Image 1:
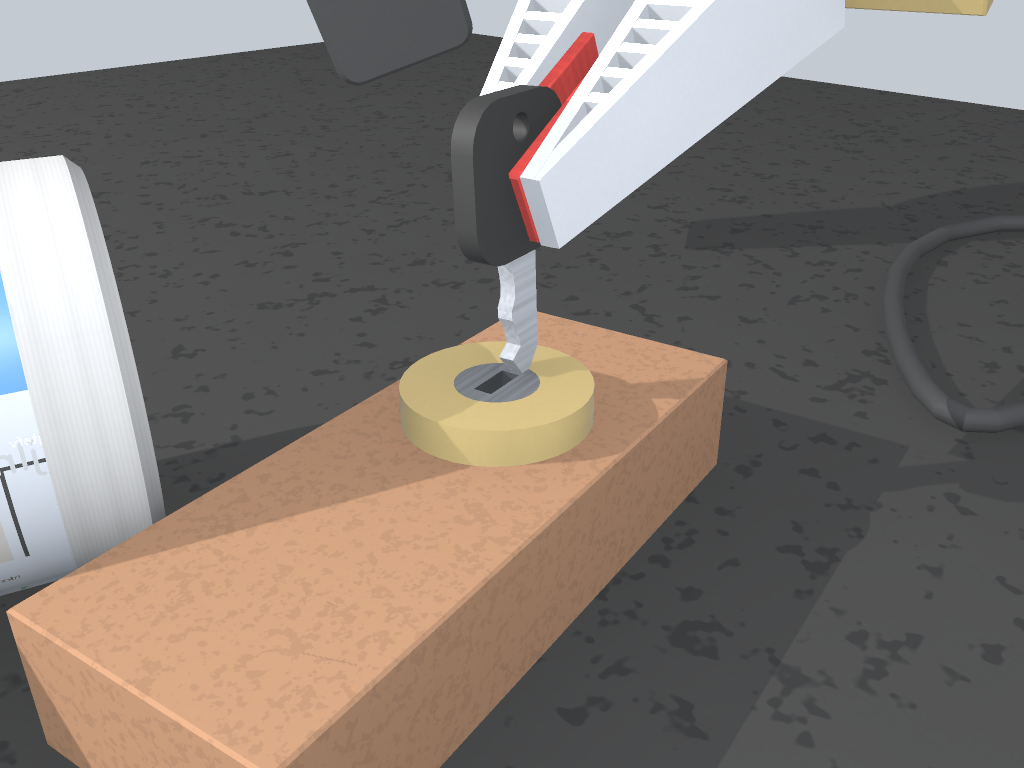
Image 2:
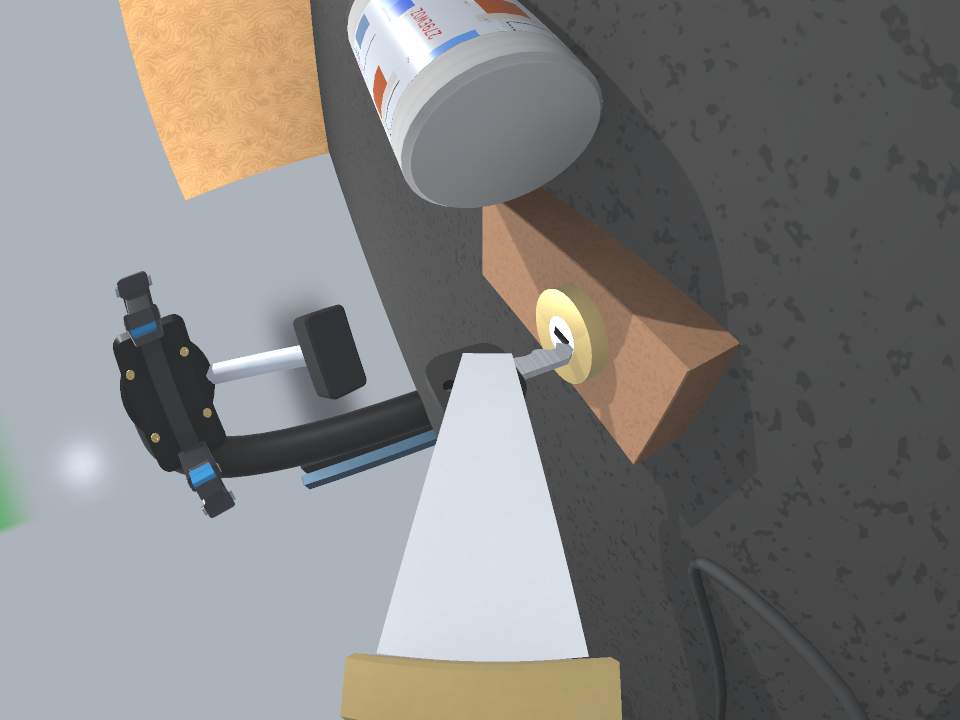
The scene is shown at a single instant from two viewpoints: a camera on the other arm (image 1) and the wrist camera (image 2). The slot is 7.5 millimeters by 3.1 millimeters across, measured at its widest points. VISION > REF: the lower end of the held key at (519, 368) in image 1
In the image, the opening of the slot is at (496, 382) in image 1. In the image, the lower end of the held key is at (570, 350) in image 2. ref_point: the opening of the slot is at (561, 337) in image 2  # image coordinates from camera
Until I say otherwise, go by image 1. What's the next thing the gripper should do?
Move the held key 3.4 mm to the left and 4.1 mm toward the viewer. Then slide it straight in.

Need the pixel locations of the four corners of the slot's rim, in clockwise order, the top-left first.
(473, 389), (502, 370), (519, 375), (490, 394)

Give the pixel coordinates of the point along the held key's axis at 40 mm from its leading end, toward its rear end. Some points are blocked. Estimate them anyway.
(509, 101)

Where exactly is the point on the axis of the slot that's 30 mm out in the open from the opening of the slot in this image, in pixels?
(493, 185)

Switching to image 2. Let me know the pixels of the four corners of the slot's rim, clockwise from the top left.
(555, 325), (569, 341), (567, 349), (553, 333)

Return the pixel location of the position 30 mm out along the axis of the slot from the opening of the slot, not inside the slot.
(467, 369)

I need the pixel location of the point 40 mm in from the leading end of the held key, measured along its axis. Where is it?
(438, 394)

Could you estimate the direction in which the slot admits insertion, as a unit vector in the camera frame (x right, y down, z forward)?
[0.91, -0.31, 0.28]

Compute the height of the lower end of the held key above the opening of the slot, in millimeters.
0.2 mm

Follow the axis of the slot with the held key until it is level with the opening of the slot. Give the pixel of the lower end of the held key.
(571, 349)

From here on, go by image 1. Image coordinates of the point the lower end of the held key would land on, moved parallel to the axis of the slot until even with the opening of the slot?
(519, 369)

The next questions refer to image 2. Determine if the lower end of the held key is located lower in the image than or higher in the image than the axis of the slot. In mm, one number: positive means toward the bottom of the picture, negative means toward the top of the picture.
4.4

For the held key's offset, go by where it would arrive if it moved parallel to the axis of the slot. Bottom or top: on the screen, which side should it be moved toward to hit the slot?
top
